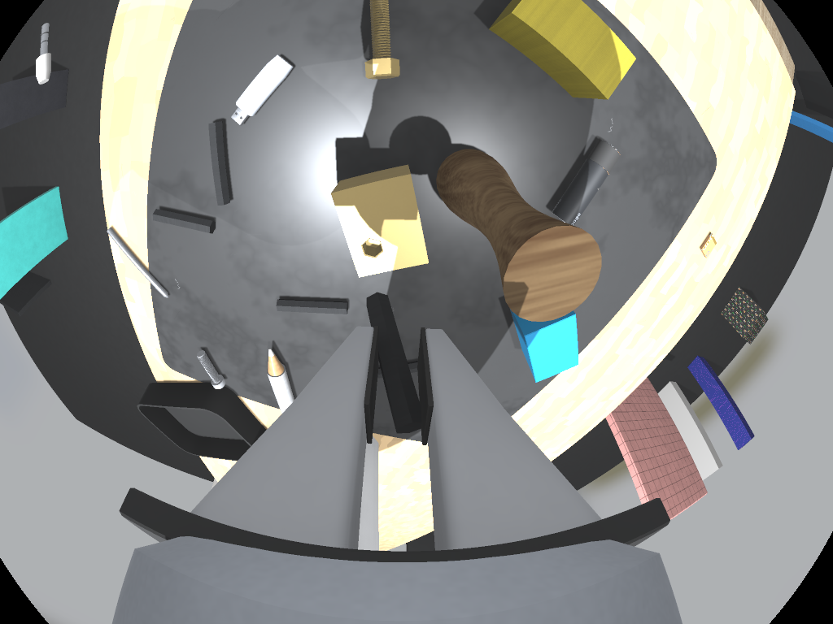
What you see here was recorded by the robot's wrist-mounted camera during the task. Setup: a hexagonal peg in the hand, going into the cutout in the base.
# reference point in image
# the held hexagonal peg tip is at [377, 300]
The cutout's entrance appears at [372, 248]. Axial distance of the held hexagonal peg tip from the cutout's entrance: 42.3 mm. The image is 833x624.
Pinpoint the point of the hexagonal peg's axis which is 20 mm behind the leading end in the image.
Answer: [389, 350]
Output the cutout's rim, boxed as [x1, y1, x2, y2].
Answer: [362, 239, 382, 257]
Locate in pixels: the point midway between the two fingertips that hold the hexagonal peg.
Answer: [398, 347]
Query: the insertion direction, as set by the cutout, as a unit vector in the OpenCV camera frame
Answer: [-0.05, -0.61, 0.79]
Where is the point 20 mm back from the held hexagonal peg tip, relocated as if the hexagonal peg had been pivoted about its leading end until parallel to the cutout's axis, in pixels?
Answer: [374, 343]
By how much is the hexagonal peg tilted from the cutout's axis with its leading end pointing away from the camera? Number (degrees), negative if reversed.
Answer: -9
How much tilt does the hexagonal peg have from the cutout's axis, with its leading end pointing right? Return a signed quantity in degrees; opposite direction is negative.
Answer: -13
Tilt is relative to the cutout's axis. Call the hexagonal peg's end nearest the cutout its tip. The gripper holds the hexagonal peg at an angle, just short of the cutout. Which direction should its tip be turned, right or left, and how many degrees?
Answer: Right, 13 degrees
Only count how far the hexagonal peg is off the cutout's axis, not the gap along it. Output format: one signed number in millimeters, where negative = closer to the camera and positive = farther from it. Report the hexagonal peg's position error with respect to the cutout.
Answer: -2.0
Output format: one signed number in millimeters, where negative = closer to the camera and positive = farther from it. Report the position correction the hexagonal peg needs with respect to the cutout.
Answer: 2.0
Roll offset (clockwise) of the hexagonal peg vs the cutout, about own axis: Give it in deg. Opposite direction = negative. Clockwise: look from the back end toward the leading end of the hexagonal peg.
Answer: 15
